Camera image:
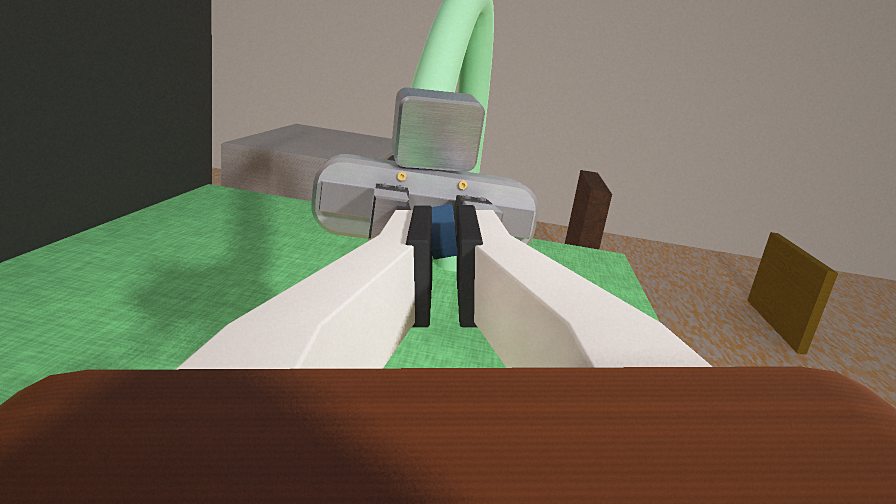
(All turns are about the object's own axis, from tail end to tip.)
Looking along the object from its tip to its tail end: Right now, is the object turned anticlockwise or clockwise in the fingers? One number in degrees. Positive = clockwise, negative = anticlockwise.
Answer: 10
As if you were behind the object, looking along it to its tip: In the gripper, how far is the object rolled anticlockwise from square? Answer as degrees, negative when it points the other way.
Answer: 10
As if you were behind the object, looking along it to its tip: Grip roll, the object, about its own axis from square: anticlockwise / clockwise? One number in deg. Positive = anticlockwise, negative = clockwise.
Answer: 10
